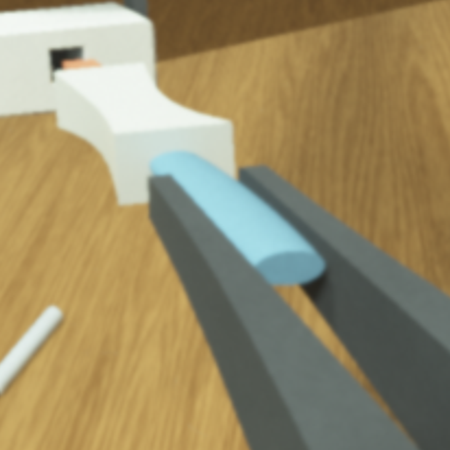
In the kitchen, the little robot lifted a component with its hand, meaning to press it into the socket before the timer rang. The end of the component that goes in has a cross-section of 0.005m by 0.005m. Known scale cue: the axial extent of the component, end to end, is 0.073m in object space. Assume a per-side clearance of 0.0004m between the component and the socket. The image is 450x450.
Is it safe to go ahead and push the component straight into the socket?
Yes. It's lined up and straight, so push it straight in.
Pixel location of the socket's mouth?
[68, 65]
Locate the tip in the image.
[79, 75]
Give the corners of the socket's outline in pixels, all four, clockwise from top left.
[49, 50], [83, 47], [86, 80], [52, 83]
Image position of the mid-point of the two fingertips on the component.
[202, 186]
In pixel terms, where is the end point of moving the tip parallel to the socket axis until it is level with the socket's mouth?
[68, 65]
